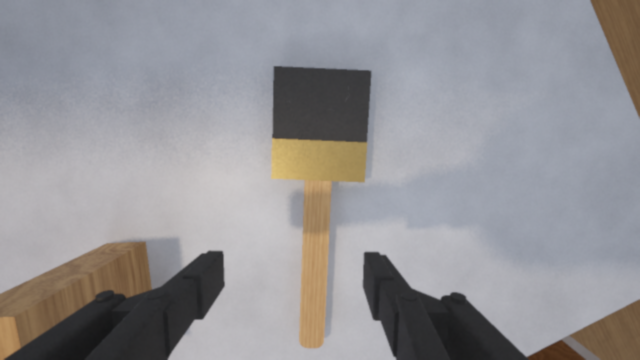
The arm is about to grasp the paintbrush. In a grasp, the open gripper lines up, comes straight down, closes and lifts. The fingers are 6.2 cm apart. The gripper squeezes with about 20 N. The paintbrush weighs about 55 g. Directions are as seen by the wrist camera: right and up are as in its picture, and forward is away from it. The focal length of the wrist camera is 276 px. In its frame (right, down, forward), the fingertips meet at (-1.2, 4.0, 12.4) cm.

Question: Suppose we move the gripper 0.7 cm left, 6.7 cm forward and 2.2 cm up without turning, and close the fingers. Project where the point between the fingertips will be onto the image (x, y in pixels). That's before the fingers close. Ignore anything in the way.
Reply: (293, 206)

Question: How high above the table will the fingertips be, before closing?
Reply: 0.5 cm

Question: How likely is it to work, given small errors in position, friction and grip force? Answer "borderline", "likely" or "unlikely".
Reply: likely
